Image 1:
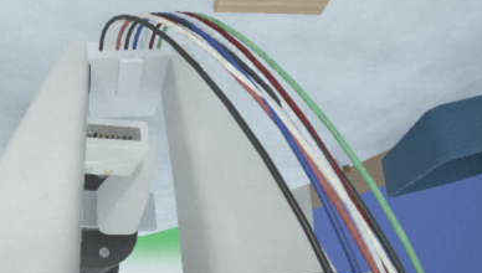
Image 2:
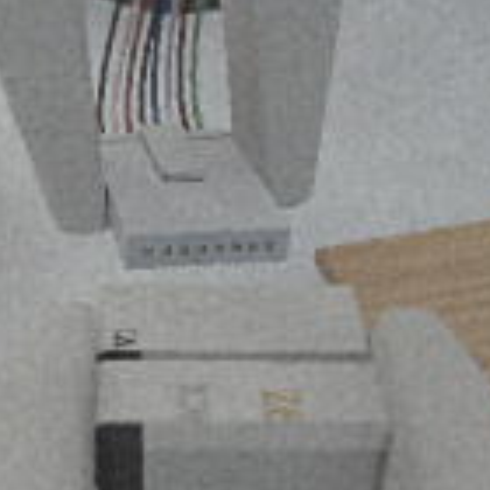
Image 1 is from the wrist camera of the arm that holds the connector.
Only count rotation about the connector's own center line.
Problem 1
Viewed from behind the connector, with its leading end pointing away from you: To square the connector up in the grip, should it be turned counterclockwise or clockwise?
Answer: clockwise
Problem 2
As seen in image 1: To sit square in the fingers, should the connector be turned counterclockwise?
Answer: no
